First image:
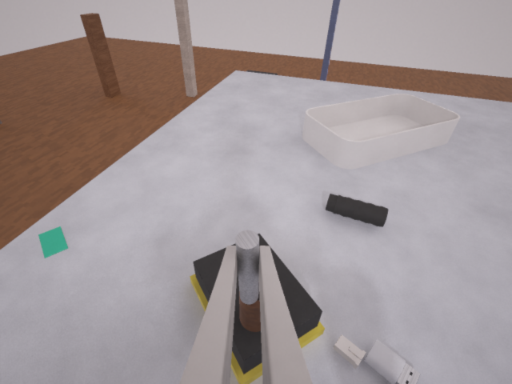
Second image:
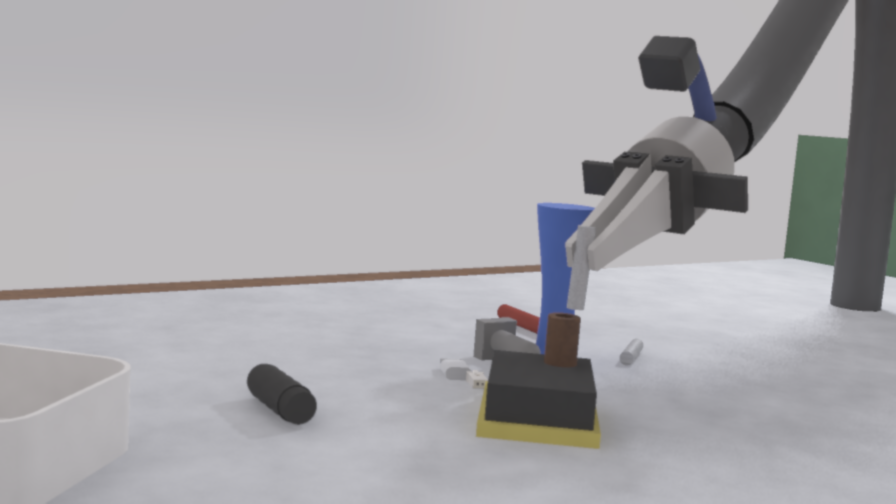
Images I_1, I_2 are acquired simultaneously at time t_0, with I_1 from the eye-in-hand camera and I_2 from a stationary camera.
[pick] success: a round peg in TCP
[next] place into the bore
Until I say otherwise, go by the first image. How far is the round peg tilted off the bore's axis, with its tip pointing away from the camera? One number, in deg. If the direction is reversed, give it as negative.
3.1

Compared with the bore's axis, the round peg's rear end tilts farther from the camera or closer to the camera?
Closer

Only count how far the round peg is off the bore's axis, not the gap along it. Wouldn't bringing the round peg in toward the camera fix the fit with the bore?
No

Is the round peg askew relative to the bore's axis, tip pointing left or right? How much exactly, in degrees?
Right, 1.4°
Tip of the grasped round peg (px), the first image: [249, 295]
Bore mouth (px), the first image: [256, 291]
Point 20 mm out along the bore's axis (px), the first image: [257, 269]
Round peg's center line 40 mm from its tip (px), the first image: [247, 248]
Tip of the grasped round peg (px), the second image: [575, 308]
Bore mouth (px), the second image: [564, 315]
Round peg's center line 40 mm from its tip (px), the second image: [585, 238]
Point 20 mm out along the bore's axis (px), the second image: [567, 280]
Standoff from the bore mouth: 4.3 mm
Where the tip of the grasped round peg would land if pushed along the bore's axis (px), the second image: [574, 316]
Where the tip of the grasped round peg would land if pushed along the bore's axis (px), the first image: [249, 299]

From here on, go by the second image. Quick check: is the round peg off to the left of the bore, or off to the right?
It's off to the right.

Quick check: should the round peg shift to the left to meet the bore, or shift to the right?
It should shift to the left.

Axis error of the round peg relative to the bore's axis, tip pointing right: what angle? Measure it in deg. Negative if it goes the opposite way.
-2.8
